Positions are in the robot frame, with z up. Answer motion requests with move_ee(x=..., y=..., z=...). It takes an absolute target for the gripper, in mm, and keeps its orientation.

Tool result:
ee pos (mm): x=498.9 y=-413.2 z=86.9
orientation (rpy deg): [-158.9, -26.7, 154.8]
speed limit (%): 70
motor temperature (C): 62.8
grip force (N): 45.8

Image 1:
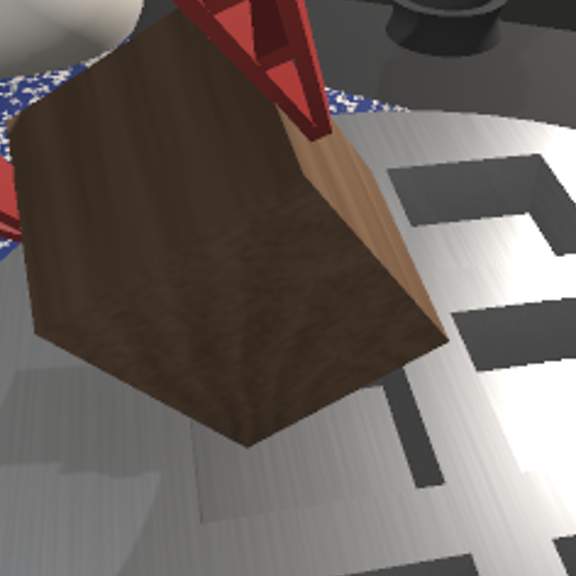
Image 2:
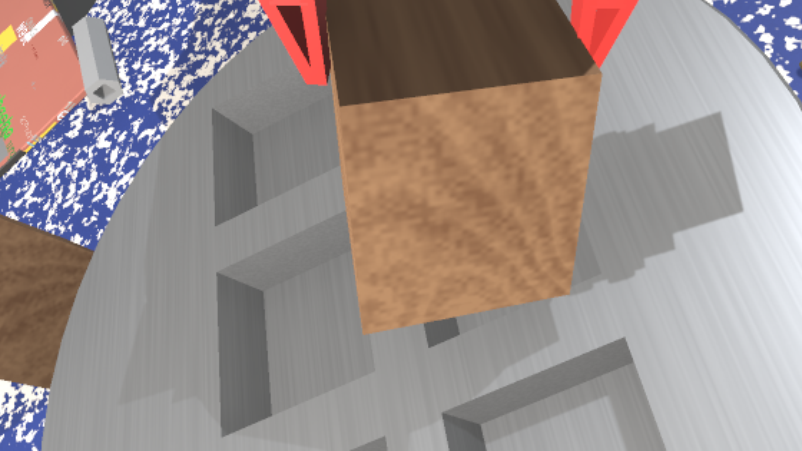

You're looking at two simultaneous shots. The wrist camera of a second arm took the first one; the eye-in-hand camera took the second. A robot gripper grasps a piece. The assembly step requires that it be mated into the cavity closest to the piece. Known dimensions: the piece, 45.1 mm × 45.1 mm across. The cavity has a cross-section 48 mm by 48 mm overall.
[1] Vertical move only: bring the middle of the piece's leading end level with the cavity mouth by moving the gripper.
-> move_ee(x=498.9, y=-413.2, z=65.1)
